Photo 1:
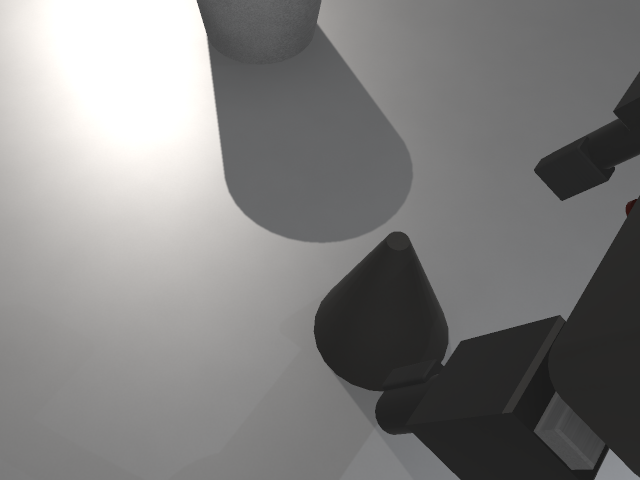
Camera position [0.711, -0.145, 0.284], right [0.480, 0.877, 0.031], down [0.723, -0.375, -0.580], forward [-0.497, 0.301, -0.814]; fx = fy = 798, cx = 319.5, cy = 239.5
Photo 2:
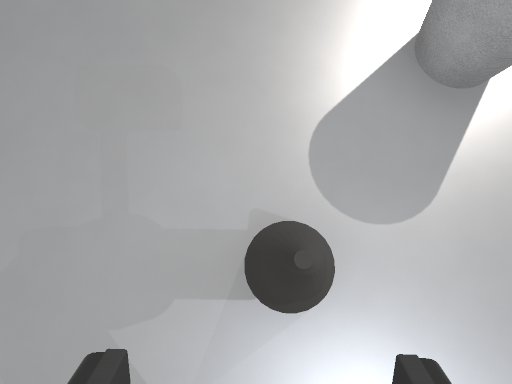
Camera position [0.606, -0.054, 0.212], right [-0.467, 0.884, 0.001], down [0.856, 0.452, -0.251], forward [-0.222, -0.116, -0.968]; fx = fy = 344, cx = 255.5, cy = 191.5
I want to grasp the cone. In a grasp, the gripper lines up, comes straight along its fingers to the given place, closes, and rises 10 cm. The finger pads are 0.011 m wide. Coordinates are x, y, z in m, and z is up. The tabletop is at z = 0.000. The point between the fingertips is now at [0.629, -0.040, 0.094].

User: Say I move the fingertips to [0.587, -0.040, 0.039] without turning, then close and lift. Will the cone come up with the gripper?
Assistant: Yes
